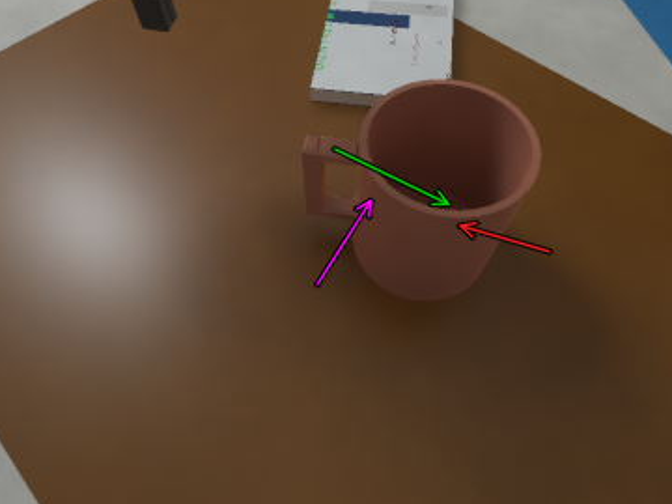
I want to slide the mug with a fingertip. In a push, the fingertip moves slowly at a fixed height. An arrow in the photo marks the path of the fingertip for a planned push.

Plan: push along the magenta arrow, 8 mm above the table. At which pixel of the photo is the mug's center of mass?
(419, 202)

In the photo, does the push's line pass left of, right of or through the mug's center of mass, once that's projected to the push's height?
Left of it

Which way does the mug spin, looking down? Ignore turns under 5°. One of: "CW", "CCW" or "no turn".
CW
